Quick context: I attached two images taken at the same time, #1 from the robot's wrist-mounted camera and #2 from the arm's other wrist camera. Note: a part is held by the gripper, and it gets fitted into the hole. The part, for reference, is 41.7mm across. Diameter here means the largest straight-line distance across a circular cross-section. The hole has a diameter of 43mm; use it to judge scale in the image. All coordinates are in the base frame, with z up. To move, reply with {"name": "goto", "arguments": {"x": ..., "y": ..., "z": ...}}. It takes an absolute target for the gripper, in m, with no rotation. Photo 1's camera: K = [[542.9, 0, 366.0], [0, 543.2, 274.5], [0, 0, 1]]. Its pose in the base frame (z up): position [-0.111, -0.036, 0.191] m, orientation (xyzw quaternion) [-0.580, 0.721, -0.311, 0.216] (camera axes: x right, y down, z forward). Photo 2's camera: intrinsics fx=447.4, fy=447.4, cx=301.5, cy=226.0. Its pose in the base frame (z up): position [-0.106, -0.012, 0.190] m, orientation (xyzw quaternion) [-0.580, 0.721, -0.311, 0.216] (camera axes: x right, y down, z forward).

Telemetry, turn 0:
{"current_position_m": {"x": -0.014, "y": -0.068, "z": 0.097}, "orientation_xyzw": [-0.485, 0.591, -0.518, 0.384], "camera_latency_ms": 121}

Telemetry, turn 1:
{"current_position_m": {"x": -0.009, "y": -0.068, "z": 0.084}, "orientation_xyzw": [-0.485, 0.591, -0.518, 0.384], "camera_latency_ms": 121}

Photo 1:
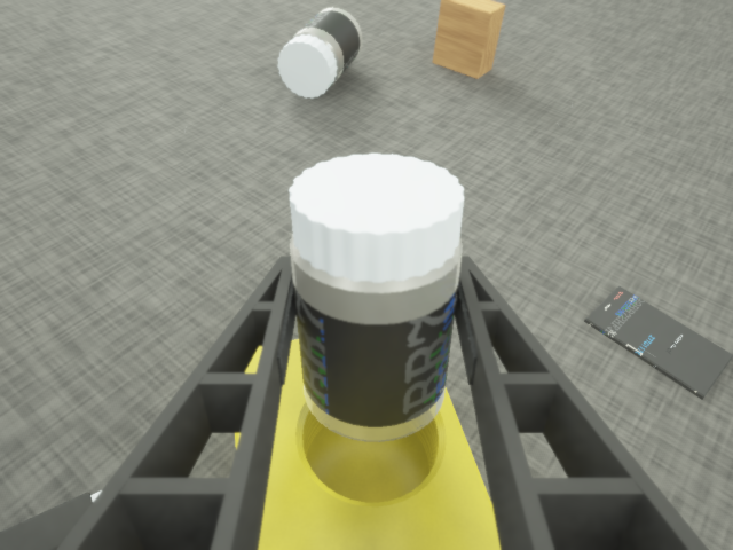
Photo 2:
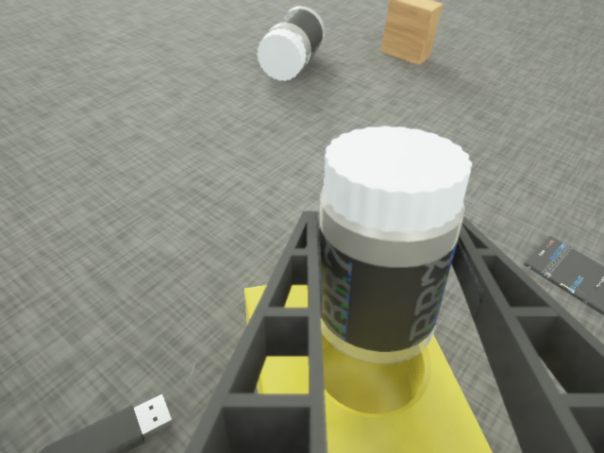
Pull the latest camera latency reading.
121 ms
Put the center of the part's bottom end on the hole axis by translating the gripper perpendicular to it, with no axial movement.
{"name": "goto", "arguments": {"x": -0.014, "y": -0.067, "z": 0.084}}
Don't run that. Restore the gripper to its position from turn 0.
{"name": "goto", "arguments": {"x": -0.014, "y": -0.068, "z": 0.097}}
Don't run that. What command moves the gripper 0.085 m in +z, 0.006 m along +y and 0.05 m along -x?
{"name": "goto", "arguments": {"x": -0.059, "y": -0.062, "z": 0.169}}
